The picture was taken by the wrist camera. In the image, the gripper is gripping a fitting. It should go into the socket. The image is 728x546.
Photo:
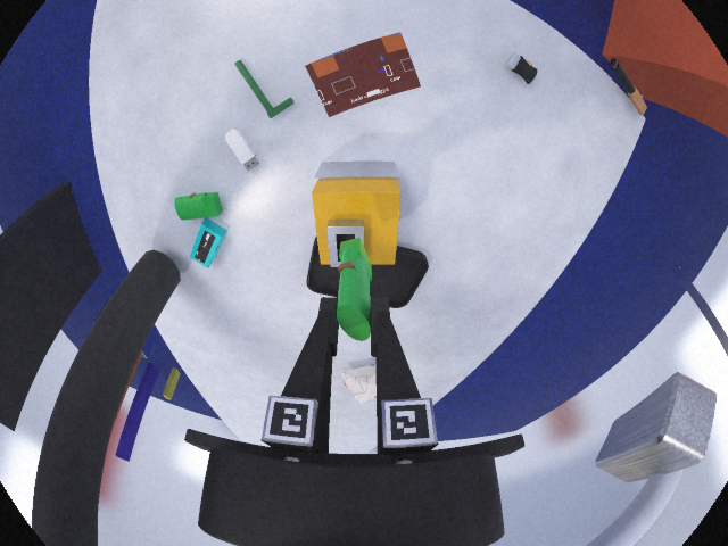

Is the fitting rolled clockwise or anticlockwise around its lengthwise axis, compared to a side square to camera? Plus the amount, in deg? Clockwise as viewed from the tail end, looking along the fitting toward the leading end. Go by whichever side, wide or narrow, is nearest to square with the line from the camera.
20.4 degrees anticlockwise

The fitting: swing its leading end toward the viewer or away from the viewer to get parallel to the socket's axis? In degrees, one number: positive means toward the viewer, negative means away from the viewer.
0.0

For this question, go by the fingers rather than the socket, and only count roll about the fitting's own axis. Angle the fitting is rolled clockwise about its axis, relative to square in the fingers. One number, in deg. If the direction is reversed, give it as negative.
-17.4

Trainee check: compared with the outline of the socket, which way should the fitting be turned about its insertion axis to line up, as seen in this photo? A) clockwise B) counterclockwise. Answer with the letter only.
A

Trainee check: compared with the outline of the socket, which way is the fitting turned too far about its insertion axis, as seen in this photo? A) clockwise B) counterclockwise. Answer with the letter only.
B

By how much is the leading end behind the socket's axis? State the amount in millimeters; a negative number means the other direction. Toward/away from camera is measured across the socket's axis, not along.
-14.9

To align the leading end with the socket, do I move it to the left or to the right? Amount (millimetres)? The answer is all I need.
7.7 mm left

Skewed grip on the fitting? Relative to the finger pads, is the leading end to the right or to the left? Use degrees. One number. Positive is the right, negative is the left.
0.0
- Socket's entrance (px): (346, 248)
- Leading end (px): (356, 253)
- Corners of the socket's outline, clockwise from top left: (335, 234), (354, 234), (355, 261), (338, 261)
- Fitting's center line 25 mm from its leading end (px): (355, 279)
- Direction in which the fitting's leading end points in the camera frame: [0.00, -0.66, 0.75]
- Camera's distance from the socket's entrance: 20.0 cm
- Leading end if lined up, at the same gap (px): (344, 270)
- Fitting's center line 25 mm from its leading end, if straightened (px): (355, 279)
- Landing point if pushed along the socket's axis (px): (357, 232)
